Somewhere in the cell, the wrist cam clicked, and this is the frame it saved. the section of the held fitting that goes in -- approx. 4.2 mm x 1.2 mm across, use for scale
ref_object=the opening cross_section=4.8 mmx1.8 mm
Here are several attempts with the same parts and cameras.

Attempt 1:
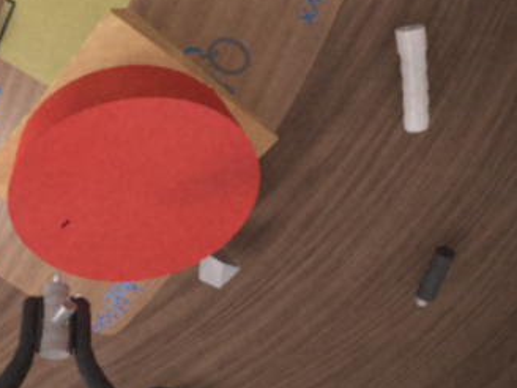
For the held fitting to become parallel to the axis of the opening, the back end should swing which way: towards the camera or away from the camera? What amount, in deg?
4.4° towards
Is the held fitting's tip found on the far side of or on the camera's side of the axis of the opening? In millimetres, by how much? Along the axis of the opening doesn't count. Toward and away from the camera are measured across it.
3.7 mm to the far side

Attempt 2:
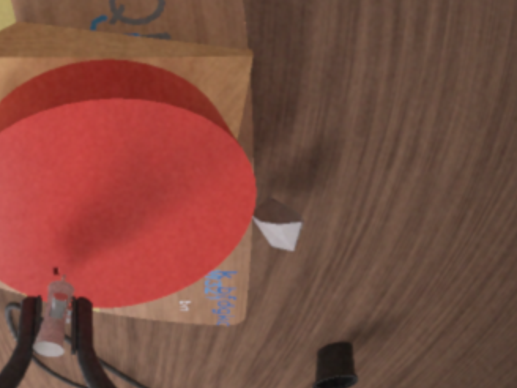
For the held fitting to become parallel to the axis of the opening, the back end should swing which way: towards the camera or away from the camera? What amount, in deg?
4.0° away
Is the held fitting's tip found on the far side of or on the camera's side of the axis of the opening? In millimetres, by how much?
1.0 mm to the far side

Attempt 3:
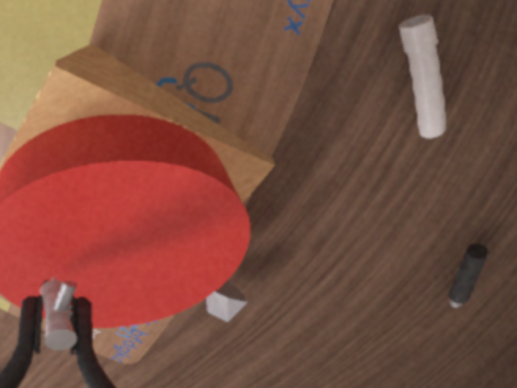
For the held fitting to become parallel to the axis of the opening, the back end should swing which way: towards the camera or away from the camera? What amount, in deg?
18.5° away
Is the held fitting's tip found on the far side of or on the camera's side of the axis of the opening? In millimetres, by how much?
6.8 mm to the camera's side

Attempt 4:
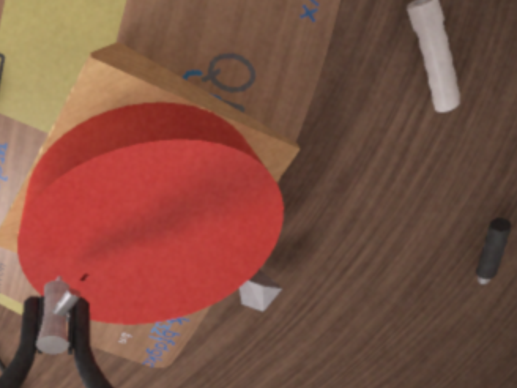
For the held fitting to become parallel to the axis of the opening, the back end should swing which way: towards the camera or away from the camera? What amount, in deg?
8.3° away
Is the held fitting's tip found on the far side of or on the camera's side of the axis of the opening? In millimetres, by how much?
4.8 mm to the camera's side

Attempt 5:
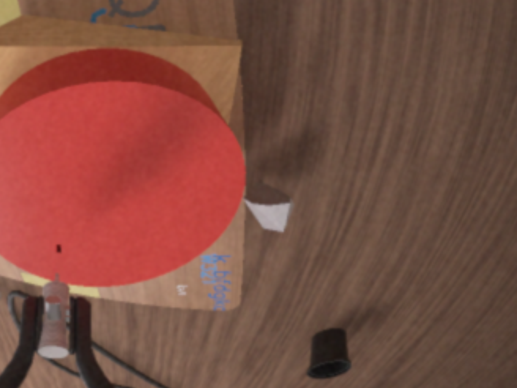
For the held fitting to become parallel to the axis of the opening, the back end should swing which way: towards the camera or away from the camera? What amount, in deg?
0.0°
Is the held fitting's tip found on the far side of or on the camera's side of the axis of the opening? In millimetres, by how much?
0.0 mm

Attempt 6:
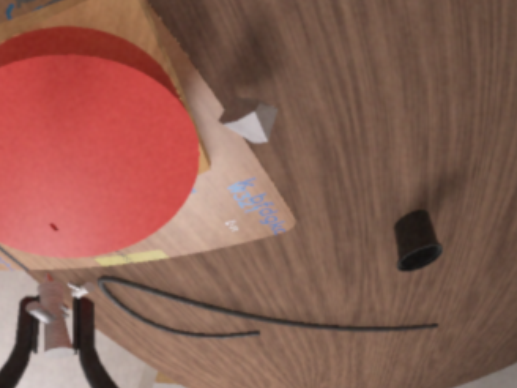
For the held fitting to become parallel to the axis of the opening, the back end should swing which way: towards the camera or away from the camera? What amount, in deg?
1.0° towards
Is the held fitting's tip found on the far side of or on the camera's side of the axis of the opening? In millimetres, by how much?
3.0 mm to the camera's side

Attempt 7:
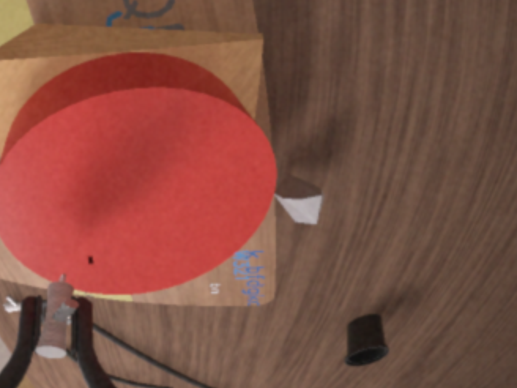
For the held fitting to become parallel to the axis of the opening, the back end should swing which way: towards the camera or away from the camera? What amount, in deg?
0.6° towards
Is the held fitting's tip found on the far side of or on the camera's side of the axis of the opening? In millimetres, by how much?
1.0 mm to the camera's side

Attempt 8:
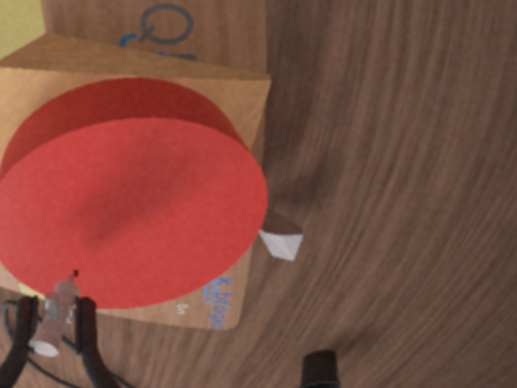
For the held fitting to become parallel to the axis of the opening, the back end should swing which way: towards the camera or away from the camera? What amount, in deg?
2.3° away
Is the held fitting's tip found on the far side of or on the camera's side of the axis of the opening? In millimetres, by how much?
6.1 mm to the camera's side
